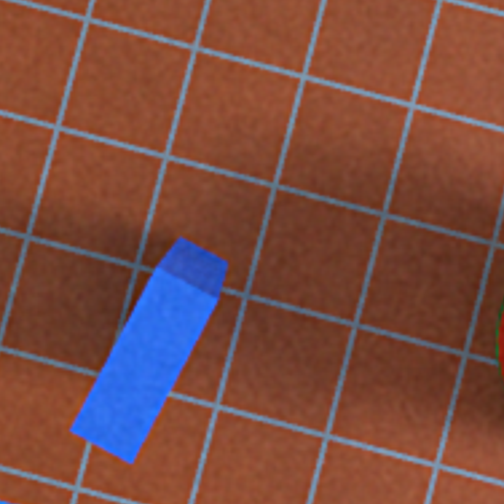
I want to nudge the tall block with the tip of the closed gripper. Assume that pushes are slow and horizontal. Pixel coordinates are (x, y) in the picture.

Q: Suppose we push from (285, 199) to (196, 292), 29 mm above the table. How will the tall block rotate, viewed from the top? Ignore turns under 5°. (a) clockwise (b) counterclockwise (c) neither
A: c
